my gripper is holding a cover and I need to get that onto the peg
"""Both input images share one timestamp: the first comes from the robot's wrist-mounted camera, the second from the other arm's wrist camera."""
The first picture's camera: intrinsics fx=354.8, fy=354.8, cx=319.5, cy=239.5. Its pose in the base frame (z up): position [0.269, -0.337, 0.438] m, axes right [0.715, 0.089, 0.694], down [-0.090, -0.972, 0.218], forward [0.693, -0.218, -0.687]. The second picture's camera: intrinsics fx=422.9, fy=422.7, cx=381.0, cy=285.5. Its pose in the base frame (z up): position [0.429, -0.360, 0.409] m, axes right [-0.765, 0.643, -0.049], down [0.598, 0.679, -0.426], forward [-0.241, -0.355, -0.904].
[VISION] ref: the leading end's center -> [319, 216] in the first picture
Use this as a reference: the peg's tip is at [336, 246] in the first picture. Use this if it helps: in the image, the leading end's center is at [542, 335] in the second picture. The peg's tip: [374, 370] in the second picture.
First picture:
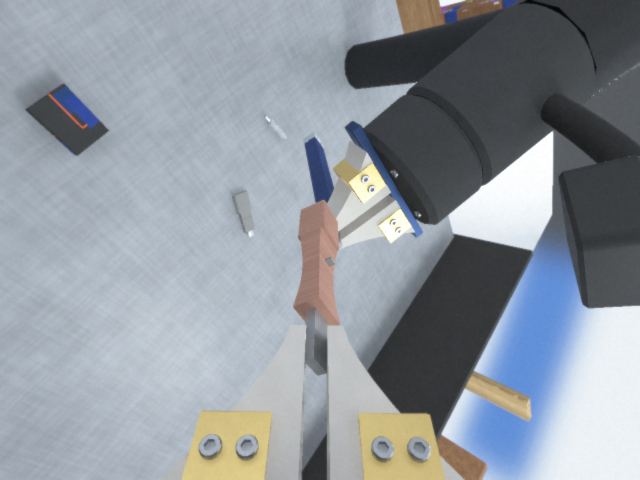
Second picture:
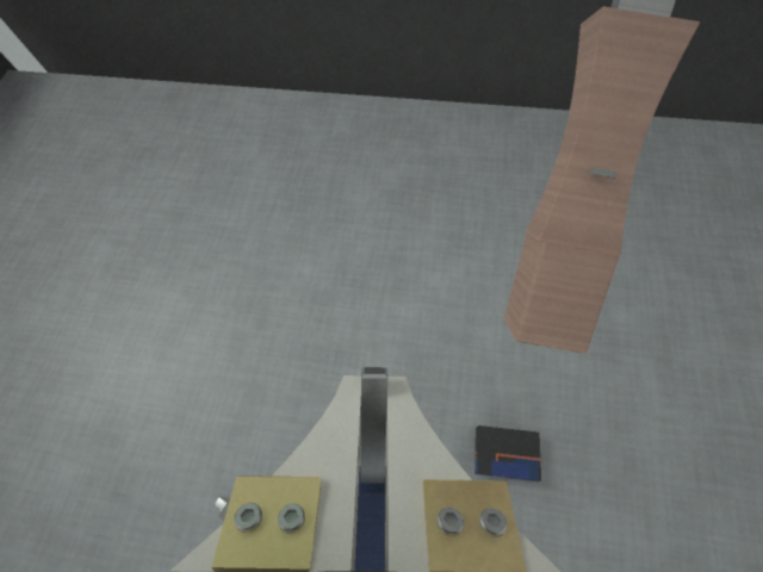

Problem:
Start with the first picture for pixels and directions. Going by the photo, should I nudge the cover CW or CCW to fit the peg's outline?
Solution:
Nudge it 6° CCW.
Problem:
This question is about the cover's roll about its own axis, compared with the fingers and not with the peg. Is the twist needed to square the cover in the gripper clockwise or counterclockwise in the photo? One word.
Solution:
clockwise
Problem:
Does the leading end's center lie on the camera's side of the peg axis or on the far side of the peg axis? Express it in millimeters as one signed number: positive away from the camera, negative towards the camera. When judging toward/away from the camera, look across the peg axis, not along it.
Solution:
-36.9
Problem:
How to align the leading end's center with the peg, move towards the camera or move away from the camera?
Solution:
Away
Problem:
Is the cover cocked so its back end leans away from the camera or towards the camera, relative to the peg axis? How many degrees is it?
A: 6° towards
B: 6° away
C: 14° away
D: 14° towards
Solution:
A
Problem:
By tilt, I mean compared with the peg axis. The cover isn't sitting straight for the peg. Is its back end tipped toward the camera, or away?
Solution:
Toward
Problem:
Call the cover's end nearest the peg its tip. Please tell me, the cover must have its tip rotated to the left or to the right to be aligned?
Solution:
To the left.
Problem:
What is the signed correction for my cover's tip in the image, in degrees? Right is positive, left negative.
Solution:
-7°
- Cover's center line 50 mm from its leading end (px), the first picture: [317, 294]
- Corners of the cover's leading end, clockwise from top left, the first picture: [299, 209], [324, 199], [338, 222], [315, 232]
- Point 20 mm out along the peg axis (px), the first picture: [342, 271]
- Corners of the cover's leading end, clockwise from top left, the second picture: [502, 318], [566, 330], [588, 354], [515, 342]
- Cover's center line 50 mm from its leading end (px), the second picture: [617, 86]
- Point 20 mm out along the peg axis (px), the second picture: [375, 297]
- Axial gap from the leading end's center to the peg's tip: 15.4 mm
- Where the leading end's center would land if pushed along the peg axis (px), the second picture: [531, 394]
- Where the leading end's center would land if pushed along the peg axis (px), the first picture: [315, 197]
